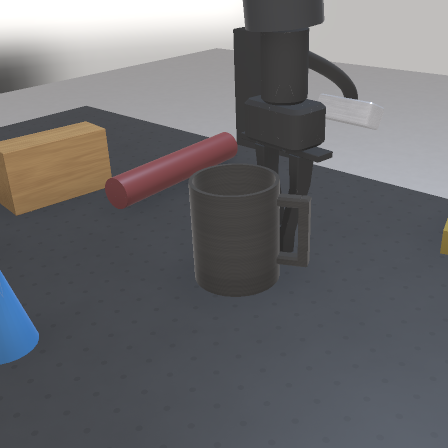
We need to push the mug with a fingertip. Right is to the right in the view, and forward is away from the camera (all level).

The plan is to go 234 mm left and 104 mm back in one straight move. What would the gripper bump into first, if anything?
The mug
